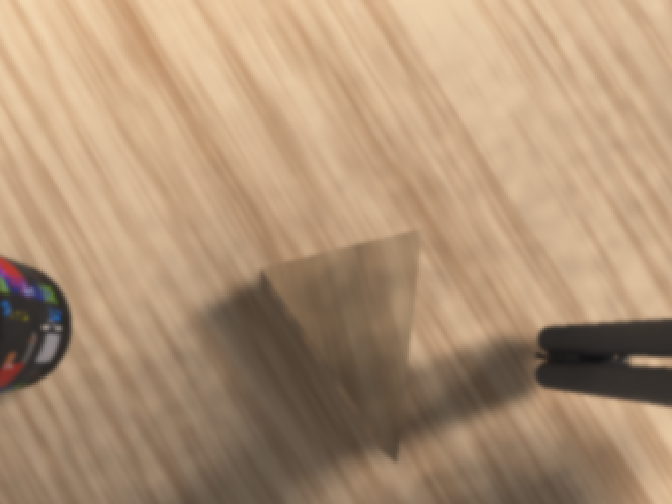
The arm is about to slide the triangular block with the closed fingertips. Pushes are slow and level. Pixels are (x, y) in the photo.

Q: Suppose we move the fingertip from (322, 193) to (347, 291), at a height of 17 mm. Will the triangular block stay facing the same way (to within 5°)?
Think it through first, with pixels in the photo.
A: In the photo, it goes mostly down.
The center of mass is at (352, 320).
The push's line passes through the center of mass.
Pushing down, through the center of mass, slides it with almost no turn.
Answer: Yes.
